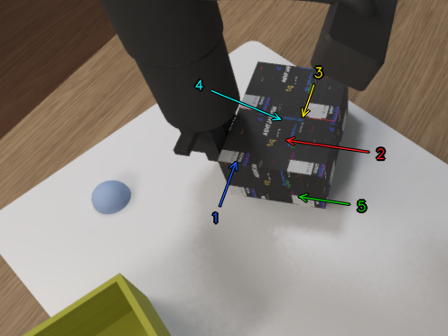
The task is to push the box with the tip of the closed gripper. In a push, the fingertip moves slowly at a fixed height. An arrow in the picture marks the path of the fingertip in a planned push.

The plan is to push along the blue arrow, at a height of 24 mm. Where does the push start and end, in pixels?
From (219, 205) to (235, 162)

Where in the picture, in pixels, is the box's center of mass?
(290, 133)

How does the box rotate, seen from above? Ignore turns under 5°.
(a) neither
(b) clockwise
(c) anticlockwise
b
